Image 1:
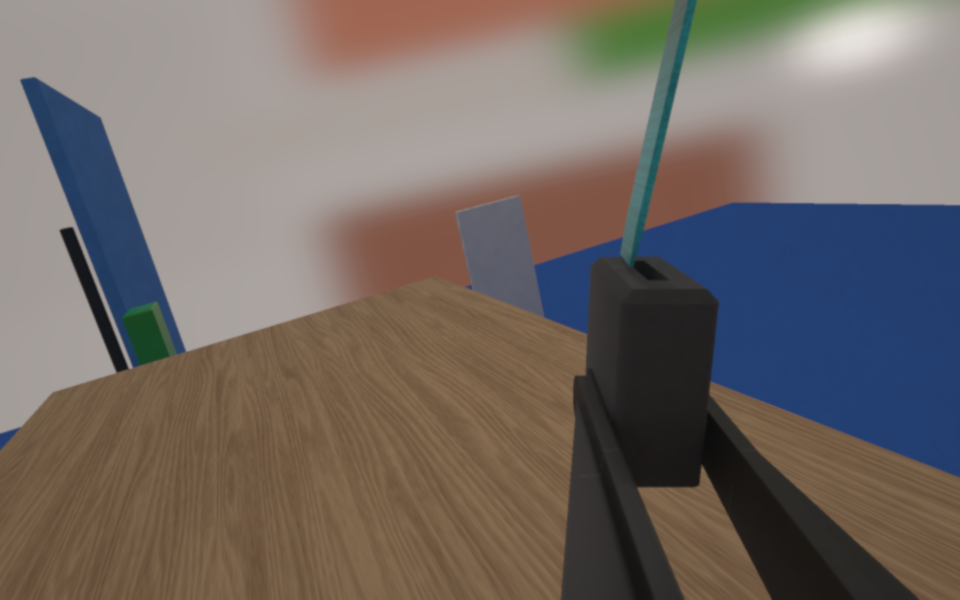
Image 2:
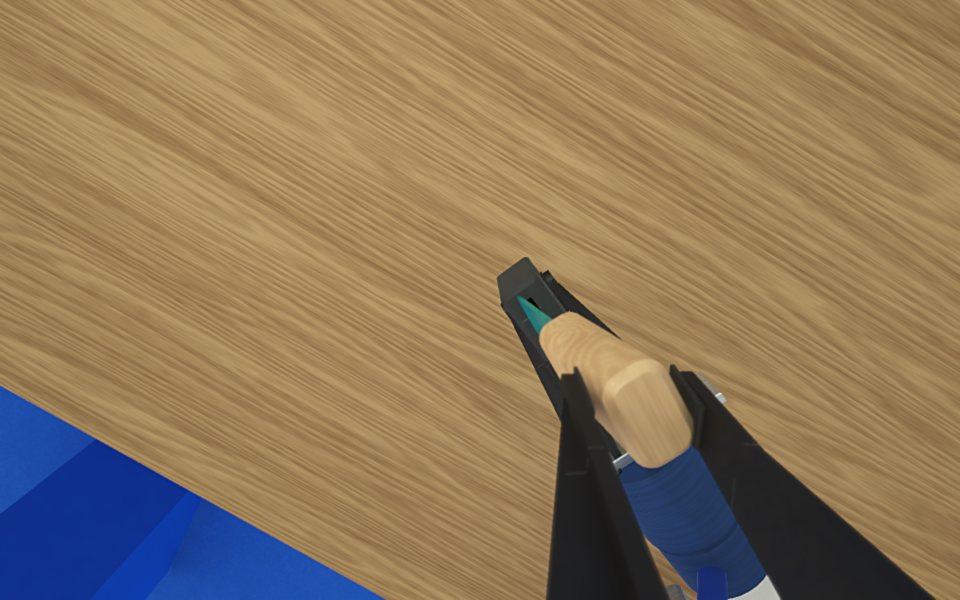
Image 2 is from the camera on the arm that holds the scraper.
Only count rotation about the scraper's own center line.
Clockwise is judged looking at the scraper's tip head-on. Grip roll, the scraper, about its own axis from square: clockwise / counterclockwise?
clockwise
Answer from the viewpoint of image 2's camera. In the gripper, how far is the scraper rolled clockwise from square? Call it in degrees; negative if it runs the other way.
-29
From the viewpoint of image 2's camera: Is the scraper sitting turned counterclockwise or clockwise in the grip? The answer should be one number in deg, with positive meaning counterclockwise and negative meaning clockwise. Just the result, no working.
29
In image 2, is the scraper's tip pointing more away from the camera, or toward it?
away
